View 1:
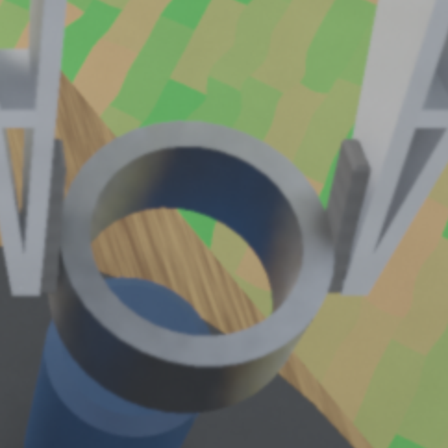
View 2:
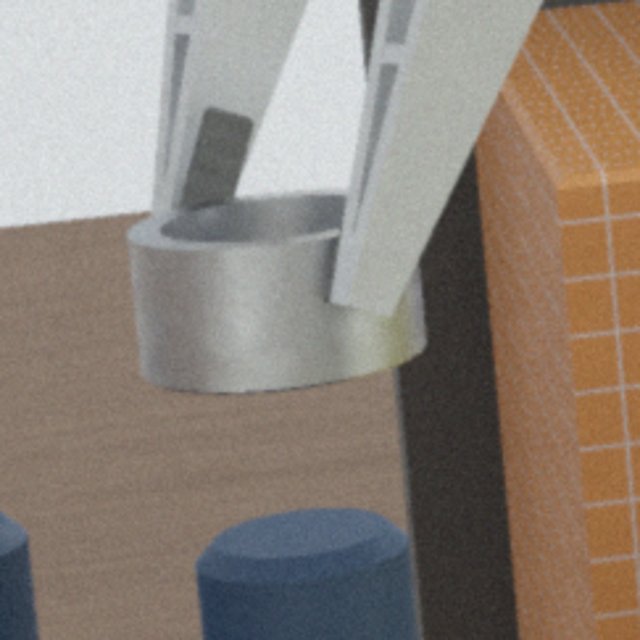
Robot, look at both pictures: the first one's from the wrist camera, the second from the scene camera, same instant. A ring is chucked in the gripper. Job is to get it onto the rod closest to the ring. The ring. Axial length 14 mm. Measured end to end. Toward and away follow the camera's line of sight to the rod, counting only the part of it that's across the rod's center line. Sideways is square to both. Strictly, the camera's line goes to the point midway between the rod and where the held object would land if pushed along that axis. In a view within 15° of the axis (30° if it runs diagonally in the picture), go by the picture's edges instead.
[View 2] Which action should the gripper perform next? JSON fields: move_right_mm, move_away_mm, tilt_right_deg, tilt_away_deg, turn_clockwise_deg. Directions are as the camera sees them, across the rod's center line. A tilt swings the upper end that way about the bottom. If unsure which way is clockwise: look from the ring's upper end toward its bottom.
{"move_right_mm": -0.1, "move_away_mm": 2.3, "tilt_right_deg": 0, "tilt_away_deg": 0, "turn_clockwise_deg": 0}
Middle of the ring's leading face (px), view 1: [173, 295]
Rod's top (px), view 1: [132, 348]
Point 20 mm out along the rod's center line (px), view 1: [156, 281]
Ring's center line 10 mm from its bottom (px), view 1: [189, 256]
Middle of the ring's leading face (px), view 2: [285, 358]
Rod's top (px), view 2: [300, 532]
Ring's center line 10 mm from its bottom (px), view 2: [275, 261]
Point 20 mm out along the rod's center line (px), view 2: [281, 340]
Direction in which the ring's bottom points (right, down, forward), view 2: [0.07, 0.99, 0.13]
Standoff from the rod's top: 19 mm
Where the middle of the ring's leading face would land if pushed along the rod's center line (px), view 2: [302, 538]
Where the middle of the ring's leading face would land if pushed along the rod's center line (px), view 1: [149, 356]
